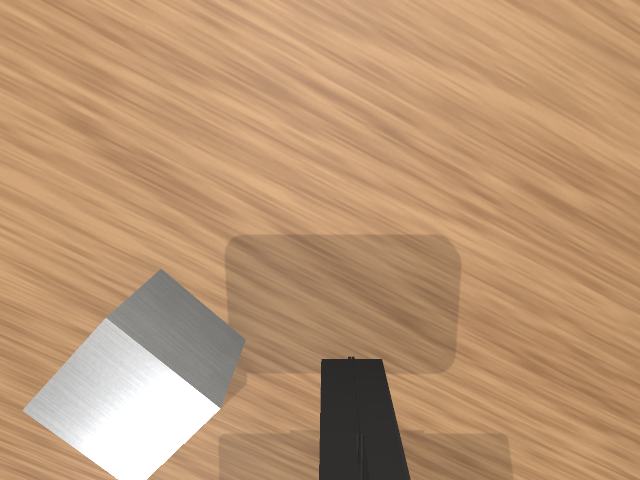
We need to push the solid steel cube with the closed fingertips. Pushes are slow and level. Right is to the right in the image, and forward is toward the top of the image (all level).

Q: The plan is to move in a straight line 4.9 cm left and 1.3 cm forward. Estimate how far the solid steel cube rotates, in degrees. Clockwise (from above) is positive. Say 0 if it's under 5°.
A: -25
